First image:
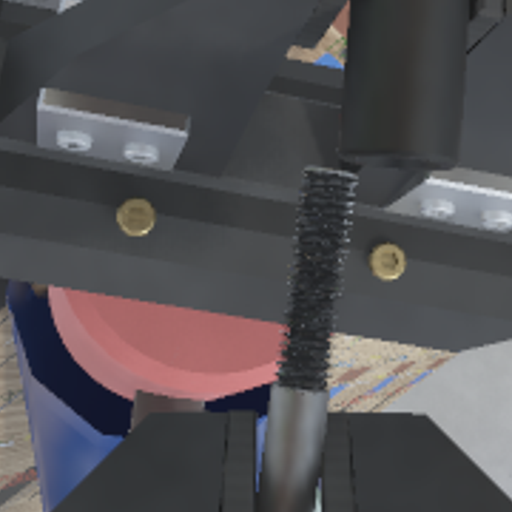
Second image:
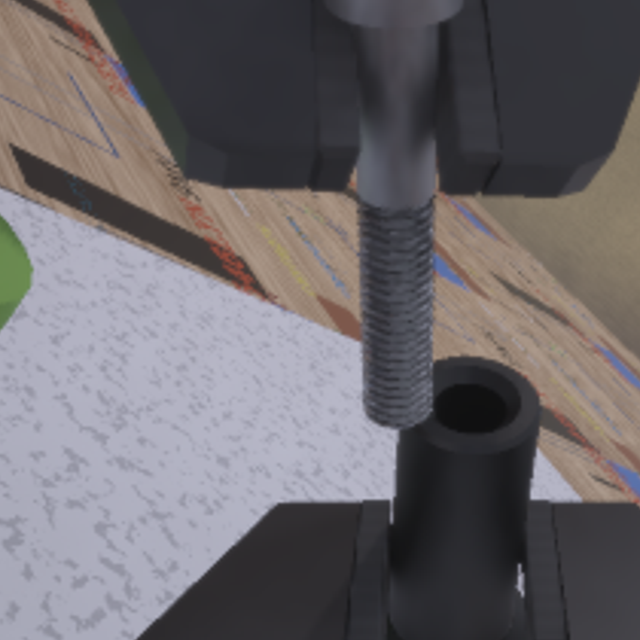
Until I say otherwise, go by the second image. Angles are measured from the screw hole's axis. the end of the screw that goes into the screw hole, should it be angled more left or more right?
left

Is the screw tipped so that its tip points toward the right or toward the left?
Its tip points toward the right.

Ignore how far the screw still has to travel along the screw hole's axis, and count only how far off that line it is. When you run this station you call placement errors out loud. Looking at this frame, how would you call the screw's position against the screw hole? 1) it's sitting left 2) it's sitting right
1

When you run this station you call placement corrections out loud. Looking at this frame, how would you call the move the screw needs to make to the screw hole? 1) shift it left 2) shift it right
2

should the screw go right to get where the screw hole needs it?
yes

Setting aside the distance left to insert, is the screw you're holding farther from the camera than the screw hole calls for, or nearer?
Nearer
